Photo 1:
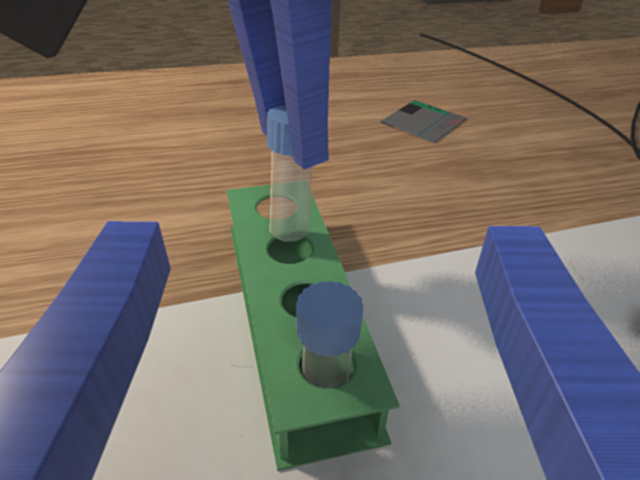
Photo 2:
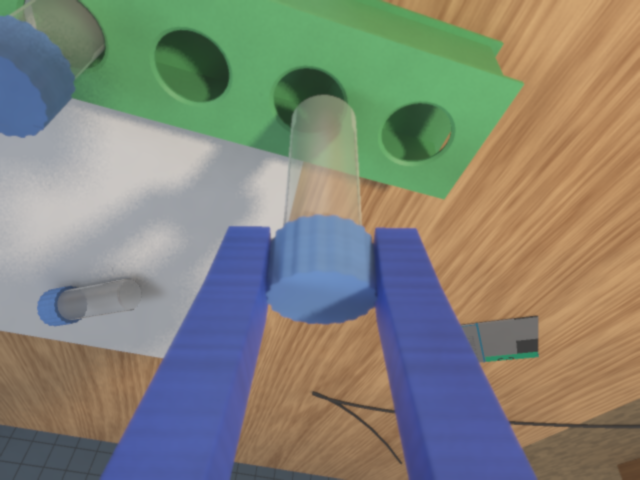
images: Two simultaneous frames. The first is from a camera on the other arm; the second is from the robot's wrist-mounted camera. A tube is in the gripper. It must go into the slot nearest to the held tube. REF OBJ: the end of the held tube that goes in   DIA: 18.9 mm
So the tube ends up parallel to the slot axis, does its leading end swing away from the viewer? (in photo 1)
yes

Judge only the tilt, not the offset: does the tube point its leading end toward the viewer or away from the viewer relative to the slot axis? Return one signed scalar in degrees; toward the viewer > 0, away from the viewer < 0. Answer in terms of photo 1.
6

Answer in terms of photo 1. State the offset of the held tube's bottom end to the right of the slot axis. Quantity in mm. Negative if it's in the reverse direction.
-0.6

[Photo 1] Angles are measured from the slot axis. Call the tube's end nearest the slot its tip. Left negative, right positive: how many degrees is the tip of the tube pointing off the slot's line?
-3°

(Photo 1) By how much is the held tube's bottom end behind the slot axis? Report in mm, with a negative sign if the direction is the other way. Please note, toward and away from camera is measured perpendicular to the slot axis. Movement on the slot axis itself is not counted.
5.4

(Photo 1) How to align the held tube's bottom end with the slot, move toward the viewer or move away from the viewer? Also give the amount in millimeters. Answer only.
5.4 mm toward
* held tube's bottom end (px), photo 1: [288, 231]
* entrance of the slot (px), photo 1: [290, 247]
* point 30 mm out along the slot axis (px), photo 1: [289, 198]
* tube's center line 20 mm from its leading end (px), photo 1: [290, 196]
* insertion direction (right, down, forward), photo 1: [-0.03, 0.76, 0.64]
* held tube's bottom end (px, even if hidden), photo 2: [323, 120]
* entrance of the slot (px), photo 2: [308, 104]
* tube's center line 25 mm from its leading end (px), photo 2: [323, 181]
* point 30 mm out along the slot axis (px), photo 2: [297, 165]
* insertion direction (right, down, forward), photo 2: [0.08, -0.74, 0.67]
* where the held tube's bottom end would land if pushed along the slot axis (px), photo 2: [325, 110]
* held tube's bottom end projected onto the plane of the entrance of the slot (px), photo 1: [288, 240]

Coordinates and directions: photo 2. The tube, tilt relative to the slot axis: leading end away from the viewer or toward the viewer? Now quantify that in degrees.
5 deg toward

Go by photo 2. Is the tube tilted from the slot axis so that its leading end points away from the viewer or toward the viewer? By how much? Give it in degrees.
5 deg toward
